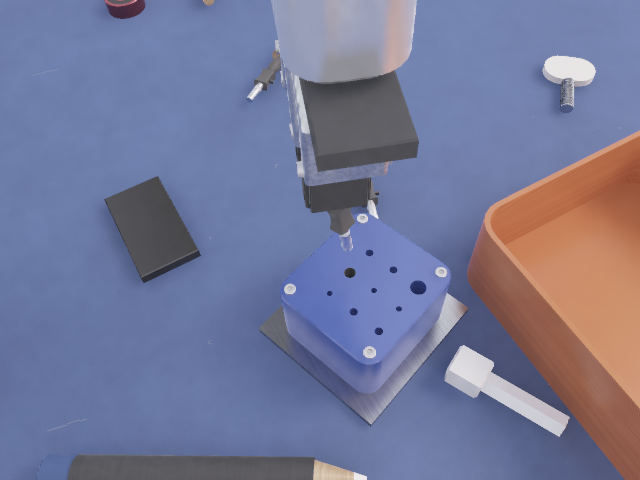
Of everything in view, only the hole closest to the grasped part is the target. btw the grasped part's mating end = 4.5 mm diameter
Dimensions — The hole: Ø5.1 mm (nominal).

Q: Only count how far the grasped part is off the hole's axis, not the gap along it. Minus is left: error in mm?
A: -1.0 mm

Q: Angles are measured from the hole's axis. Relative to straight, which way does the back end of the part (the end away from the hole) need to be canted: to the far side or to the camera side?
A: Camera side

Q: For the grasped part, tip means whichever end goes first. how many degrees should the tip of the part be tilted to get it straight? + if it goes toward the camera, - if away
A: -5°

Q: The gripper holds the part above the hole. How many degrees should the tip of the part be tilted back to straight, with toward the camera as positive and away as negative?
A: -5°

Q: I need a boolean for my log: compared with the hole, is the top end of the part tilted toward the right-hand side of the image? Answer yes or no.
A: no
